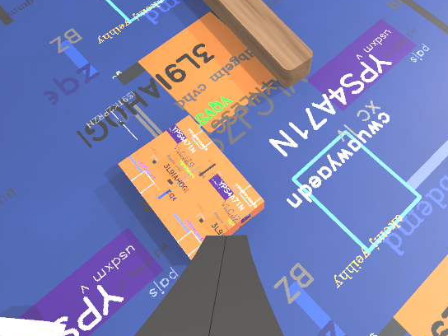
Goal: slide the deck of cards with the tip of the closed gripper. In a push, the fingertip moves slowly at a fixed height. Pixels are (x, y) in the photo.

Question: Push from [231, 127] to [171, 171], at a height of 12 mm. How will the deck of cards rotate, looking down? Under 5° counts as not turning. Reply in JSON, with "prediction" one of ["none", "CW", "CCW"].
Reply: {"prediction": "CCW"}
